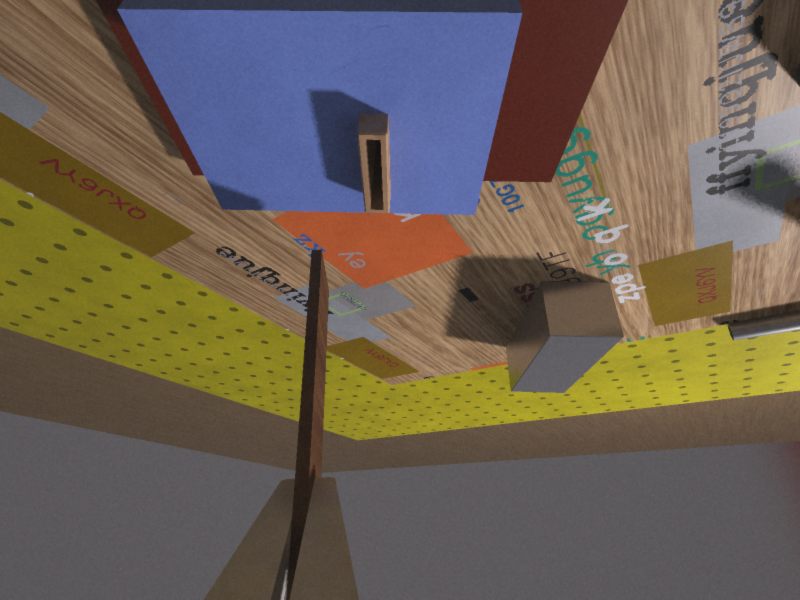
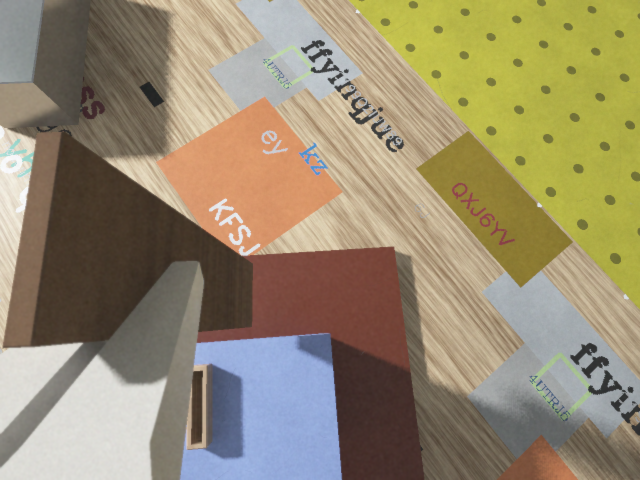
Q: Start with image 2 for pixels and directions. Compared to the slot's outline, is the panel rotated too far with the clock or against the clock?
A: with
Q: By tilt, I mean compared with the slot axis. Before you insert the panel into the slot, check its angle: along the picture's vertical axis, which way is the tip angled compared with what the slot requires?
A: Up
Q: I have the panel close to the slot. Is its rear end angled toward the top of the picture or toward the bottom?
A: Bottom
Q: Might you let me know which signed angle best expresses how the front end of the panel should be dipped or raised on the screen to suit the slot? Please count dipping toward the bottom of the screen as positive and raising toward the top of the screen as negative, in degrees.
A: +2°
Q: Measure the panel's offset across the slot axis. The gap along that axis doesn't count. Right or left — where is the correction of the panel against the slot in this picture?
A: Left
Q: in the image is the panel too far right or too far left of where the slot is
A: too far right
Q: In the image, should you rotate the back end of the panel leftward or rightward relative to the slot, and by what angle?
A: Rightward, 5°
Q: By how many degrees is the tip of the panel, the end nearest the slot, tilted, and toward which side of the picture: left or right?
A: 5° to the right
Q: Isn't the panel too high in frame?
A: Yes
